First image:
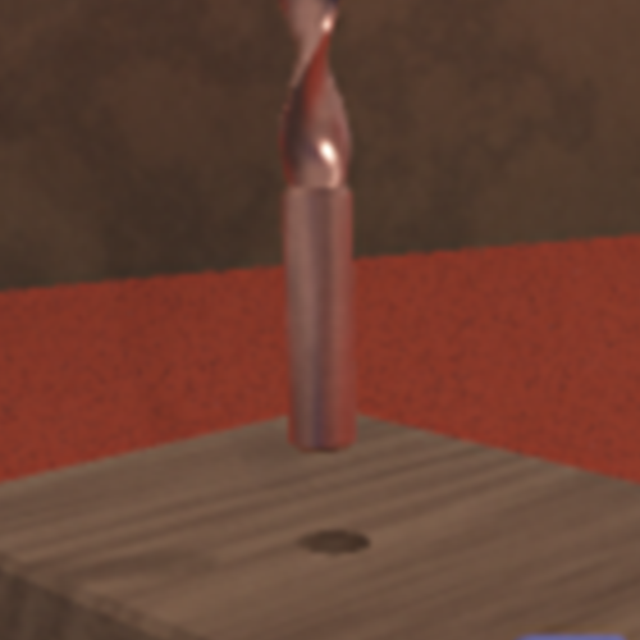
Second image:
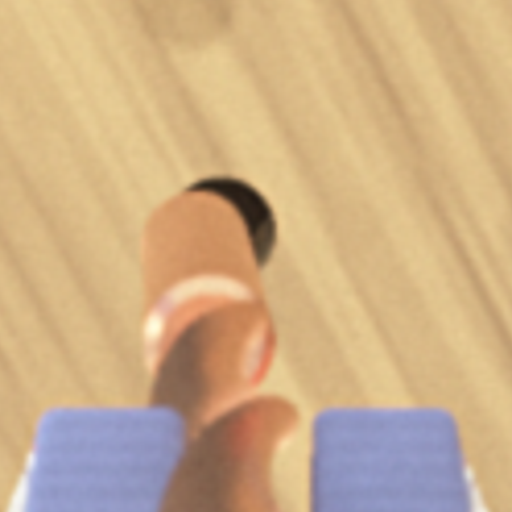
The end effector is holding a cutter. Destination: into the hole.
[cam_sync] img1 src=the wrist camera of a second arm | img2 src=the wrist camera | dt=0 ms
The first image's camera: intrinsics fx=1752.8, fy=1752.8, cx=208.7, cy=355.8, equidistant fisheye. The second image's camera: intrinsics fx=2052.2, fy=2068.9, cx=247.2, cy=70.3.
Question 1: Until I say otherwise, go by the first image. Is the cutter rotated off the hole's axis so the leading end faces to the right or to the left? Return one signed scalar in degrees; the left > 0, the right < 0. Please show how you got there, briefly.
Leading end at (322, 446)
50 mm back along its center line: (311, 31)
If it were straight, that would be at (321, 31)
The difference has a component of 10.6 px to the left
At about 8.52 px/mm, that's 10.6 / 8.52 = 1.2 mm
Its back end leans asin(1.2 / 50) = 1° that way, so its leading end points to the right
Answer: -1
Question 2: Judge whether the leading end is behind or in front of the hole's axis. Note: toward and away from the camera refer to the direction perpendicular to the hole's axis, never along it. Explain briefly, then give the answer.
Leading end at (322, 446), hole at (333, 542)
Gap along the axis ≈ 13.0 mm
Pushed straight in, it lands at (322, 548)
Its miss has a component of 6.0 px toward the viewer
Scale that way ≈ 2.56 px/mm
Offset = 6.0 / 2.56 = 2.3 mm
Answer: in front
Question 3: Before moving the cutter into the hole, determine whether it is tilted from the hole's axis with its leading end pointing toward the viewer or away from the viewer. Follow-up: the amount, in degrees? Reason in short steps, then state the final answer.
If it were straight, the cutter would be seen about 75° from end-on
It's seen about 78° from end-on
Its back end leans 78 - 75 = 3° away from the viewer, so its leading end points toward the viewer
Answer: 3 degrees toward
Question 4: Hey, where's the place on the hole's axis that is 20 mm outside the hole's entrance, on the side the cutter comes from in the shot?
(333, 386)
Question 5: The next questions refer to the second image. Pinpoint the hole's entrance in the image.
(220, 231)
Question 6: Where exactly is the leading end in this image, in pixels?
(194, 242)
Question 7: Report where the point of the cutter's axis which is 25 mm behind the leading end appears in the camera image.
(206, 319)
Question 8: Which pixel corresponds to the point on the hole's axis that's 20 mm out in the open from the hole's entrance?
(217, 287)
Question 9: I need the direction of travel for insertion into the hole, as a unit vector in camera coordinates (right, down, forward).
[0.00, -0.13, 0.99]
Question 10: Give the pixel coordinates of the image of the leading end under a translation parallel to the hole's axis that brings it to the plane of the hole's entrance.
(198, 209)
